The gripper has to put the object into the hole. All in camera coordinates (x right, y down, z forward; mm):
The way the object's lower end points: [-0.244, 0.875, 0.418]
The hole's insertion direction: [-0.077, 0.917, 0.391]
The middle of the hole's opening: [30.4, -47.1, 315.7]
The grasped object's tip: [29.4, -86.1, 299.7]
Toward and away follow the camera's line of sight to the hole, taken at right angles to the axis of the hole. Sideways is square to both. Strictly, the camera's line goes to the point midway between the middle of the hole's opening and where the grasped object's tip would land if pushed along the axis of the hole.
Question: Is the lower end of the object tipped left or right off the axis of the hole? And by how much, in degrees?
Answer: 10° left
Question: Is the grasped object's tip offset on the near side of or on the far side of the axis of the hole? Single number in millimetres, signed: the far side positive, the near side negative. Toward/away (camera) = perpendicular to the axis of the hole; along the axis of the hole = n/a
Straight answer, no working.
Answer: 0
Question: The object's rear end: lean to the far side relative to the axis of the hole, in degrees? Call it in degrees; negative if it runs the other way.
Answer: -1
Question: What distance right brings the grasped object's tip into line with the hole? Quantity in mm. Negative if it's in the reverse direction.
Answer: 4
